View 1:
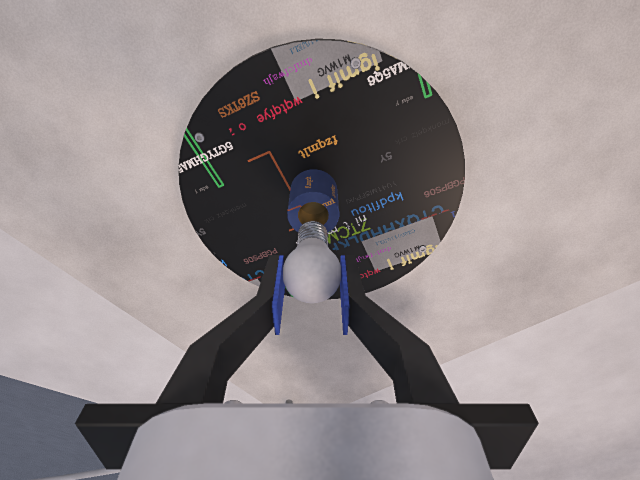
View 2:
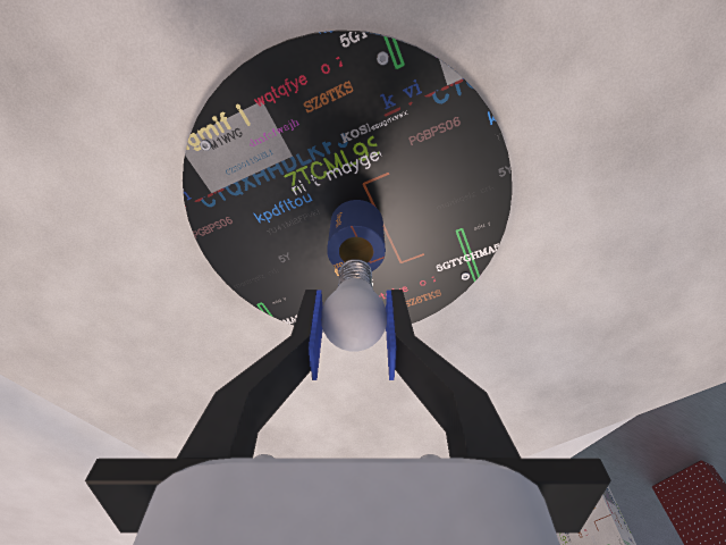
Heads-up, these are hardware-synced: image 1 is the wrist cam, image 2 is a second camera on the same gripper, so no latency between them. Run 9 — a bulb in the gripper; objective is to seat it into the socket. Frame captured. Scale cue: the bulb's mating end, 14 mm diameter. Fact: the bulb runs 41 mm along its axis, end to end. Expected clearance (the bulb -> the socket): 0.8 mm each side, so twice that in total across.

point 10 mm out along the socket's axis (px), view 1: [313, 226]
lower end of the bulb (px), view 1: [312, 232]
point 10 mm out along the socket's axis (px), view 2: [355, 264]
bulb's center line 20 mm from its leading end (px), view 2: [354, 302]
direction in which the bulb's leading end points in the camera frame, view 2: [0.01, -0.56, 0.83]
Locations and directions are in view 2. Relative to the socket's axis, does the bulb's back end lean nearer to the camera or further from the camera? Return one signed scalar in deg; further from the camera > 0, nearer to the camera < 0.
0
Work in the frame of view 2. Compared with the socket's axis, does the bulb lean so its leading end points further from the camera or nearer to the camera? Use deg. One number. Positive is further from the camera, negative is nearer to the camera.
0
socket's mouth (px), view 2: [356, 251]
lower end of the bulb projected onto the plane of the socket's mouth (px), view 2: [356, 252]
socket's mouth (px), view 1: [313, 215]
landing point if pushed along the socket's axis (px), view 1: [313, 215]
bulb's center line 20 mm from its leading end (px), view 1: [312, 259]
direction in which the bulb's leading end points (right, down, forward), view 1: [-0.01, -0.58, 0.82]
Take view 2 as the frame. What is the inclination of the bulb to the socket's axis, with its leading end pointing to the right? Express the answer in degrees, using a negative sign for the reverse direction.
0
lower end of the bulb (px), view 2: [355, 272]
